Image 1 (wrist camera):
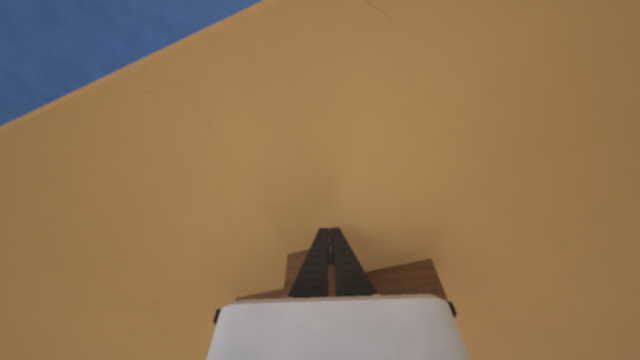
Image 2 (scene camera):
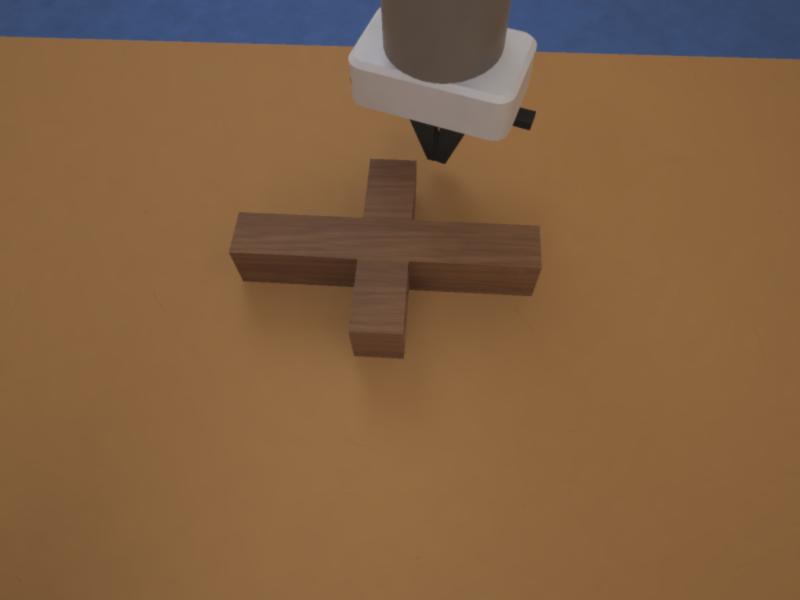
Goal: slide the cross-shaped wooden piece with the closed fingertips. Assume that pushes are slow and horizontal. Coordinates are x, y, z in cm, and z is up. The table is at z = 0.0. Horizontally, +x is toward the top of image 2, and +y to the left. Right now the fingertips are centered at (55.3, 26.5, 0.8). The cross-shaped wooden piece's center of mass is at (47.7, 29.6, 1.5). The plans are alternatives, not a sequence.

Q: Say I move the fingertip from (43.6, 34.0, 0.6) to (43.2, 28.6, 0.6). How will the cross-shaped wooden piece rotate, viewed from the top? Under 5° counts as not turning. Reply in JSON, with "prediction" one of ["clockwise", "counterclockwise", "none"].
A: {"prediction": "counterclockwise"}

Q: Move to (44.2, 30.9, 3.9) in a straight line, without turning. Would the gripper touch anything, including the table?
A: Yes

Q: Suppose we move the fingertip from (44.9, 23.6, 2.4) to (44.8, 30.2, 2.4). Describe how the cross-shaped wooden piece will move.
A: It slides, and turns clockwise by about 20° (seen from above).

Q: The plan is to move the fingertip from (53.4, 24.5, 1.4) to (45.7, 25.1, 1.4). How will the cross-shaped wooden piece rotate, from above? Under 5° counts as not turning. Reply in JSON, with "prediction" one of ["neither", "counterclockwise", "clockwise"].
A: {"prediction": "clockwise"}

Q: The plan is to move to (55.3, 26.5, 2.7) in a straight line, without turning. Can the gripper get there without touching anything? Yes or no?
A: Yes

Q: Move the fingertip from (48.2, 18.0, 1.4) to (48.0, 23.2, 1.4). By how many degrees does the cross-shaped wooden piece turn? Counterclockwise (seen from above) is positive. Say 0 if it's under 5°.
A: 0
